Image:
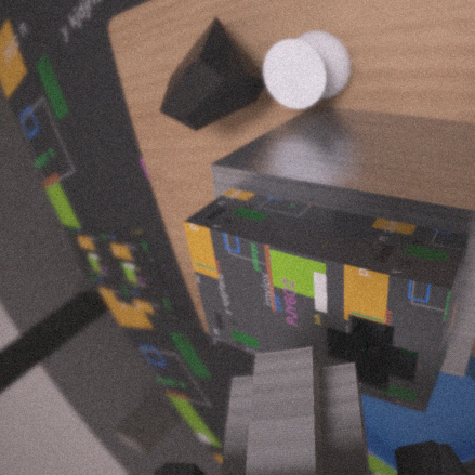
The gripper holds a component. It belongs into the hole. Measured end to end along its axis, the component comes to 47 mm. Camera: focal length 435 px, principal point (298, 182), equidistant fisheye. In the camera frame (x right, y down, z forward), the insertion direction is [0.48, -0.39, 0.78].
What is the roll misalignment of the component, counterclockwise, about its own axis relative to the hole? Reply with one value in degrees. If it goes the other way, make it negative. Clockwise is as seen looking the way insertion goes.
+7.9

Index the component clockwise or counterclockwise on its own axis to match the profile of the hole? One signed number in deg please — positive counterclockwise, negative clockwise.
-7.9

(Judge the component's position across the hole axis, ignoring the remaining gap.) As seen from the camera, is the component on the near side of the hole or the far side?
near

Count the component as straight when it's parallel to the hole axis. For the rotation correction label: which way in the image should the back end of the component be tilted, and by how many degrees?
Left, 28.4°

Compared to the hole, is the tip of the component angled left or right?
Left.

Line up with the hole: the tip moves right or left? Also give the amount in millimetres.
right, 11 mm

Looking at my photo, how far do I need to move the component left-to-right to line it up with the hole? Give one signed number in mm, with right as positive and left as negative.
+11 mm

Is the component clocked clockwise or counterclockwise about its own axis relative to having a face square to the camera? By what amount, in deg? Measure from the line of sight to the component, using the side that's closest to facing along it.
counterclockwise, 12.6°

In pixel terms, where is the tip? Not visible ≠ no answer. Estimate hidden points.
(298, 385)

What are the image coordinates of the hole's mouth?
(369, 355)

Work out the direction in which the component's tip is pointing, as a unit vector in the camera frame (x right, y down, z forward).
[0.00, -0.49, 0.87]

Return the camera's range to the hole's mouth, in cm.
13.0 cm

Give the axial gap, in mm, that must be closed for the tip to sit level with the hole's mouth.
30 mm

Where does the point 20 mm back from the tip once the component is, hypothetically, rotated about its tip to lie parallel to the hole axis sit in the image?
(249, 451)

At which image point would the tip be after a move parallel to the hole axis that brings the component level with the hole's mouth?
(350, 308)
